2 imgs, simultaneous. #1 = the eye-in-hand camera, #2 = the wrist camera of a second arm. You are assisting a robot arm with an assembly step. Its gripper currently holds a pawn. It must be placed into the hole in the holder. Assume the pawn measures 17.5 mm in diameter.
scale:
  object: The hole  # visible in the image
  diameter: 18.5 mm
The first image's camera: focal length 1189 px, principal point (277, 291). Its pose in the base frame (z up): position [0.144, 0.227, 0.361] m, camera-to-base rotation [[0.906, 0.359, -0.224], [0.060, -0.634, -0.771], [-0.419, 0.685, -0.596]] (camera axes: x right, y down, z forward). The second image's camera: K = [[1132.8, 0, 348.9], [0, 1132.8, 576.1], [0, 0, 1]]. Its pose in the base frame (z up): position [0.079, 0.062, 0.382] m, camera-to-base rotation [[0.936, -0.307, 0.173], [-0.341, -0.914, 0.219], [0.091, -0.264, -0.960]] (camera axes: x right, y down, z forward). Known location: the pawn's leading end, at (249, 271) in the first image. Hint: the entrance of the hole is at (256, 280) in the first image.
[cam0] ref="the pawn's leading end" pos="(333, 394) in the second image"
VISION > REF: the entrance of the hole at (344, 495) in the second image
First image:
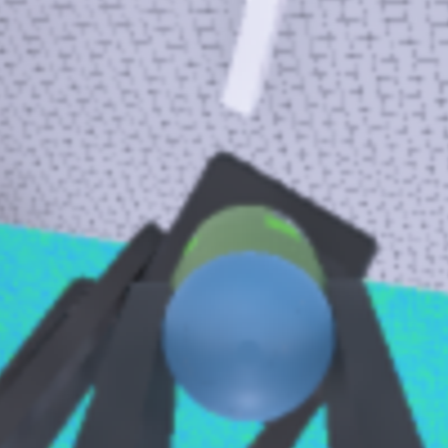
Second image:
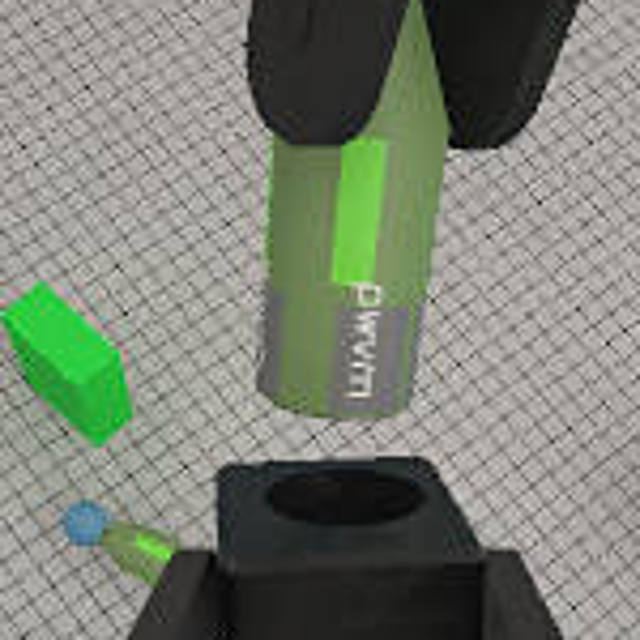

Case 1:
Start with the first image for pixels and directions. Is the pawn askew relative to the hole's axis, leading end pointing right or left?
Left
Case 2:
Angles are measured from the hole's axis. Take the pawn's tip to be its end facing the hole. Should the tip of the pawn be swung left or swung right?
It should be swung right.
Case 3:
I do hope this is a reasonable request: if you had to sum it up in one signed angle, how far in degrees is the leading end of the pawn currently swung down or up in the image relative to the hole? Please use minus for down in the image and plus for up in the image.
+5°
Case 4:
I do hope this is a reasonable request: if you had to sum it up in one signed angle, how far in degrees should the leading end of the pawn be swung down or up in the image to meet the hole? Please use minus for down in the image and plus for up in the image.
-5°
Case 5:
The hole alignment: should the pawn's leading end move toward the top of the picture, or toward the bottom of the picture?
Down
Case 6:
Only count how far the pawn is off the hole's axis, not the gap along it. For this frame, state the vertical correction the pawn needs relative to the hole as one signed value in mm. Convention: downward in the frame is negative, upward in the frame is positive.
-1.7 mm
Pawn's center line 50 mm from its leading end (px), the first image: (248, 341)
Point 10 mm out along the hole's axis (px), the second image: (345, 410)
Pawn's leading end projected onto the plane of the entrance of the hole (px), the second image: (333, 492)
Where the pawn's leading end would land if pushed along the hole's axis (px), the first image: (254, 268)
